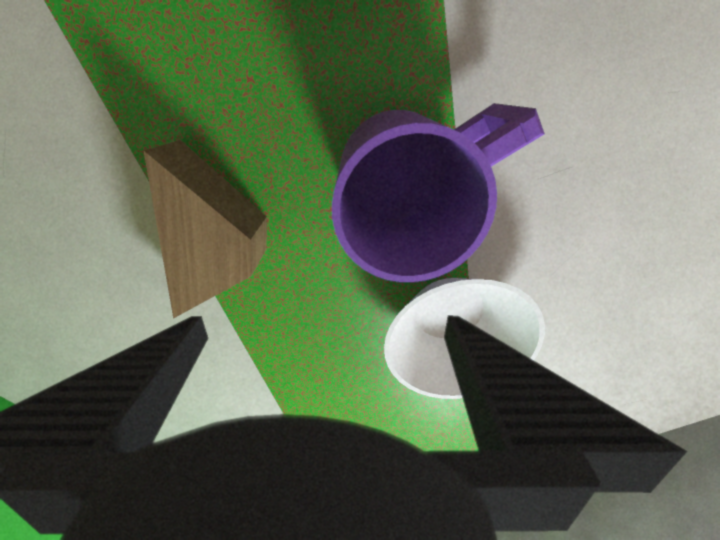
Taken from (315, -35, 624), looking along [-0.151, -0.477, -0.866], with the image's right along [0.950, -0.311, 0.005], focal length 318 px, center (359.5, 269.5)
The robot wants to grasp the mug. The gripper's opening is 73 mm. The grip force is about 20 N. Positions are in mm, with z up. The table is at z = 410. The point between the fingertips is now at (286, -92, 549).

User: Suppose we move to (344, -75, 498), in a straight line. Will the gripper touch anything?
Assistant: No.

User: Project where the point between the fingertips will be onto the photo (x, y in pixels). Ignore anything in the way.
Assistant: (459, 172)

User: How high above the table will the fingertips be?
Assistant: 88 mm

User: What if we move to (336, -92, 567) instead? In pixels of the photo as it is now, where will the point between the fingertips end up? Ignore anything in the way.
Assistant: (517, 325)

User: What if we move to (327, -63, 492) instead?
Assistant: (406, 153)

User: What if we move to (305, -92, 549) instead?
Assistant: (386, 311)

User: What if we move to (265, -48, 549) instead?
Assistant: (182, 215)

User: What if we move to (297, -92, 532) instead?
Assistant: (358, 287)

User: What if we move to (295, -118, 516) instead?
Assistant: (374, 316)

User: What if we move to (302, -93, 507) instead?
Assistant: (370, 251)

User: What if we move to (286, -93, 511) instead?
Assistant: (335, 267)
